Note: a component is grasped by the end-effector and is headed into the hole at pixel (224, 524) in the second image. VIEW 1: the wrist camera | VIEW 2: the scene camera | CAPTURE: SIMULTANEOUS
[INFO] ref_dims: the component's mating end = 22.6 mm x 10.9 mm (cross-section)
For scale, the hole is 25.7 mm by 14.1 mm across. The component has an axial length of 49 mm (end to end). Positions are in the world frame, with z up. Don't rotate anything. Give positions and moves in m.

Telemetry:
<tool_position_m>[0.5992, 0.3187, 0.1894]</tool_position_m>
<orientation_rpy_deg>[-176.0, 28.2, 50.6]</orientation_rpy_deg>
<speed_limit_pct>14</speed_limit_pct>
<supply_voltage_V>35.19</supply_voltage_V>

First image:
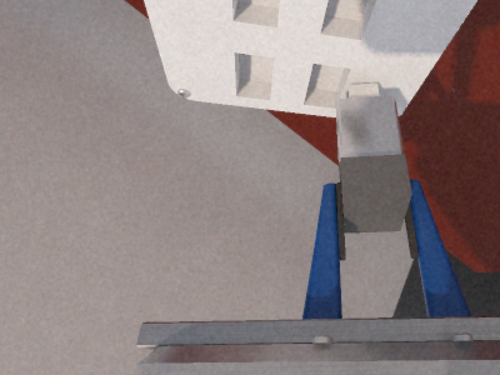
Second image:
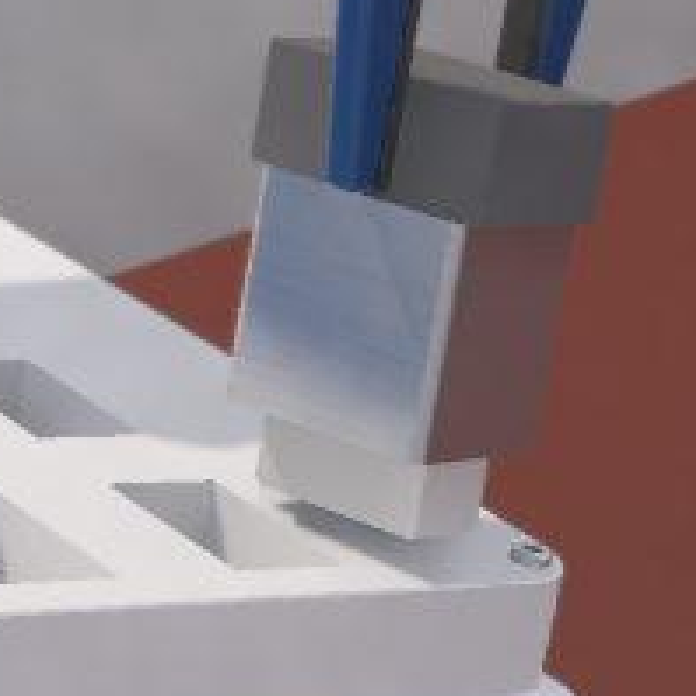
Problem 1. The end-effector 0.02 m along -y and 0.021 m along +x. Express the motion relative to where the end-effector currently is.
[0.0210, -0.0200, 0.0000]
